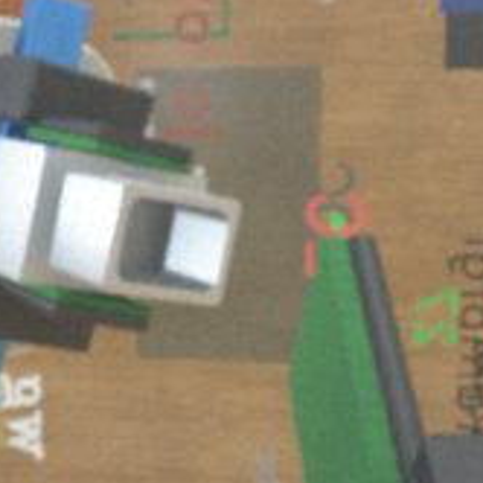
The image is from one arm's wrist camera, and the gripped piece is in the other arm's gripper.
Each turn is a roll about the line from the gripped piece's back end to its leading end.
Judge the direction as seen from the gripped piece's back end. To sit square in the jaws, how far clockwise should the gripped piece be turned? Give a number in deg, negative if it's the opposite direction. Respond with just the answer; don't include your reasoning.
-3
